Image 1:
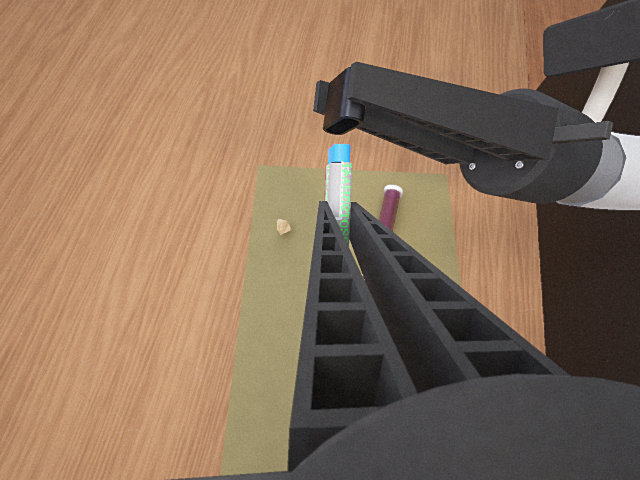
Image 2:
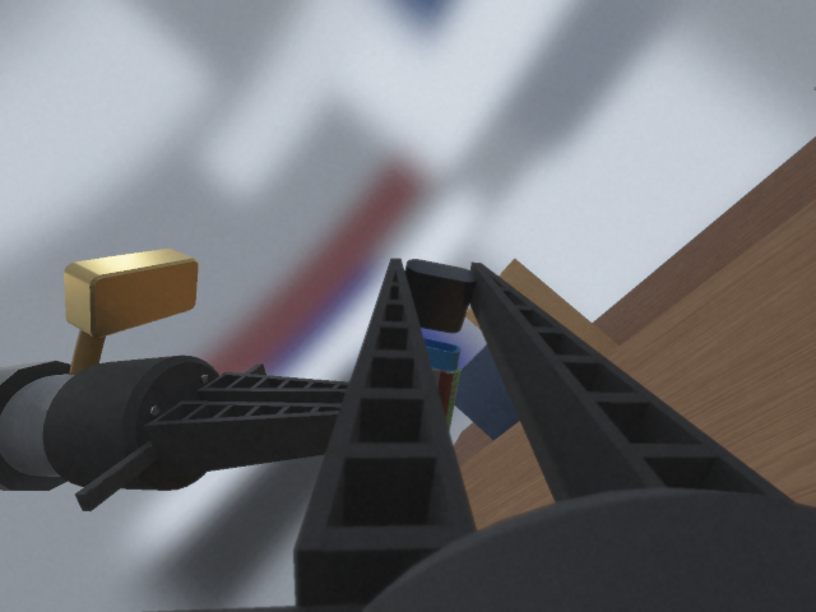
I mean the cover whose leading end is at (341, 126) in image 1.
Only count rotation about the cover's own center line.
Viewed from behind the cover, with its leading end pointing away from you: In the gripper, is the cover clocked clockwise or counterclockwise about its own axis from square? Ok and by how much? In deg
5.4° clockwise
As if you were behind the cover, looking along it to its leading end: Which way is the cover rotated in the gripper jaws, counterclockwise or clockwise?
clockwise
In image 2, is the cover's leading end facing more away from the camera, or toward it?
away
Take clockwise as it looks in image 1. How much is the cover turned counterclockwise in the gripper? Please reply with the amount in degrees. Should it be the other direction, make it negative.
5.4
